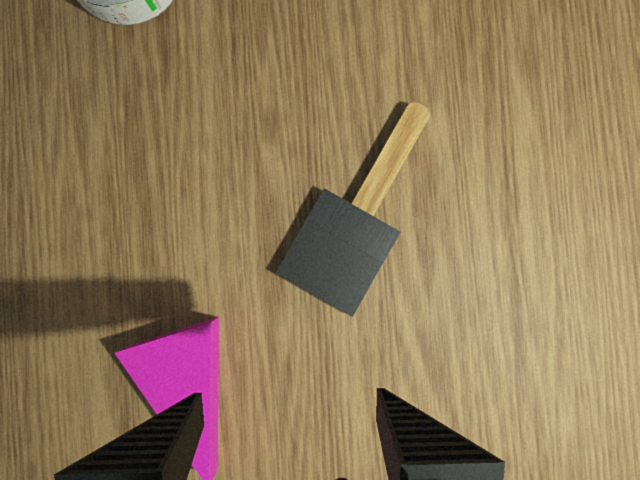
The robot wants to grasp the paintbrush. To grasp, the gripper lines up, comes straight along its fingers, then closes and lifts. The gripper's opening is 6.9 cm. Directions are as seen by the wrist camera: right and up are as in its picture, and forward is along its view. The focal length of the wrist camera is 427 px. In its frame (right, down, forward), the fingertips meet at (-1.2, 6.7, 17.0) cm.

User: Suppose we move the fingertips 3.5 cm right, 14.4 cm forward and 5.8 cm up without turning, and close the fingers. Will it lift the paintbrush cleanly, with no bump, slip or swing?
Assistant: No

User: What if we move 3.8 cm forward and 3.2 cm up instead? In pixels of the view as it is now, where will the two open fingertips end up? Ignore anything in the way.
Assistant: (223, 312) and (365, 309)

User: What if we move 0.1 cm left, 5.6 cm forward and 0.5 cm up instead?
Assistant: (229, 357) and (360, 354)
